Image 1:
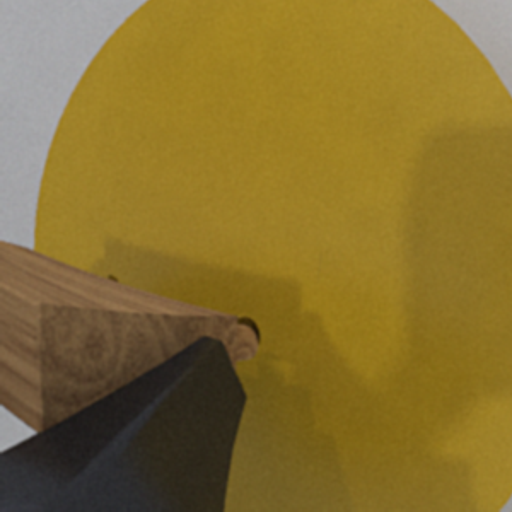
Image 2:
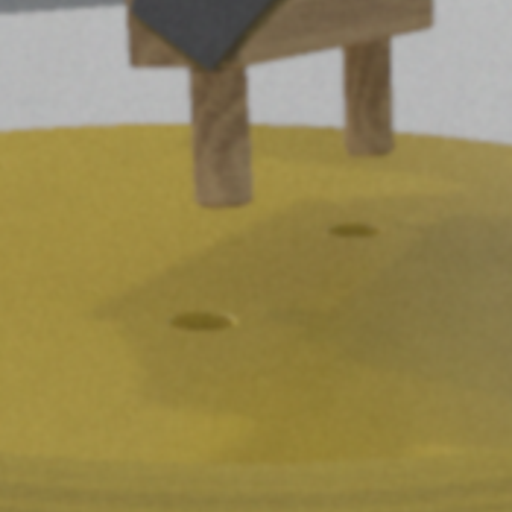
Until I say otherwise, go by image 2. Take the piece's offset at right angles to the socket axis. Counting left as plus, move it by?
2 mm

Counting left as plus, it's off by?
-2 mm

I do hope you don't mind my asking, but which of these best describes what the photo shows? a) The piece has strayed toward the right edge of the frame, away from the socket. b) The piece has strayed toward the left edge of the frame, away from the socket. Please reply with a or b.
a

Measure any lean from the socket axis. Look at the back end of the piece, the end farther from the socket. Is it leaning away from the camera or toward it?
Away

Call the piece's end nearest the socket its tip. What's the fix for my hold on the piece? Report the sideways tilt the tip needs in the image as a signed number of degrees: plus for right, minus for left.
-3°

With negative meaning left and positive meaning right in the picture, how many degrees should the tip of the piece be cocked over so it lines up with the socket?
-3°

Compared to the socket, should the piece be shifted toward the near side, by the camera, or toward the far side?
Toward the near side, 5 mm.
